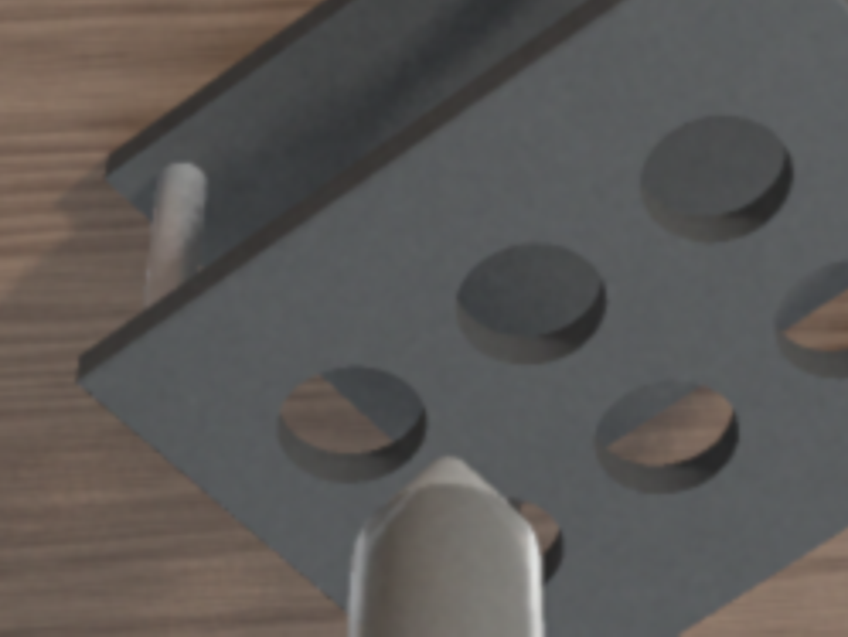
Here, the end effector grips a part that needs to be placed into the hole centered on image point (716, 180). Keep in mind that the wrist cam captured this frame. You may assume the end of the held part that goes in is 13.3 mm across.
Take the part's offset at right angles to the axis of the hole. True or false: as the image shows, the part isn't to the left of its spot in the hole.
False

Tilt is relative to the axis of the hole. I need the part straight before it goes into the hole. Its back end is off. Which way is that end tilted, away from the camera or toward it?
Toward the camera.

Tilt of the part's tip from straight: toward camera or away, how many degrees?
Away, 11.2°

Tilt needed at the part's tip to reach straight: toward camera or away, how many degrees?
Toward, 11.2°
